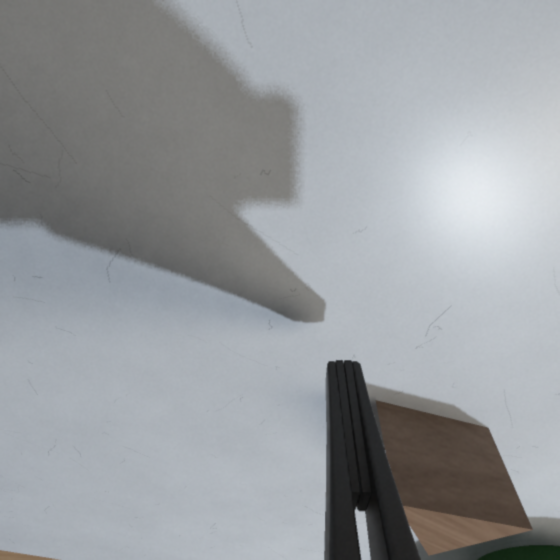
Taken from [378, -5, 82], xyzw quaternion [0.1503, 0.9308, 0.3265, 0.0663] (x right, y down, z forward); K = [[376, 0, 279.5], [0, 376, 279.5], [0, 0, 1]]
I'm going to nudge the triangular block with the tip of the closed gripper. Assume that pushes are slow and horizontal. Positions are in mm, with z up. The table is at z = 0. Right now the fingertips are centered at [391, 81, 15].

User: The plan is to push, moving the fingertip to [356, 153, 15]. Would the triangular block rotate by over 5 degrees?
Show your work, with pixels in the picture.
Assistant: The push goes from [342, 369] to [478, 468].
In the picture, it goes mostly right.
The center of mass is at [436, 476]. Projected to the push's height, it's at [434, 469].
The push's line passes above the center of mass.
Pushing right, above the center of mass, turns it clockwise.
Answer: Yes.

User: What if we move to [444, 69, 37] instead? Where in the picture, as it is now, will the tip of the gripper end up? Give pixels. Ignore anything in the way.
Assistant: [127, 451]

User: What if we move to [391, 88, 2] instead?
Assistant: [343, 350]

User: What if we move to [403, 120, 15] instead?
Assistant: [332, 443]
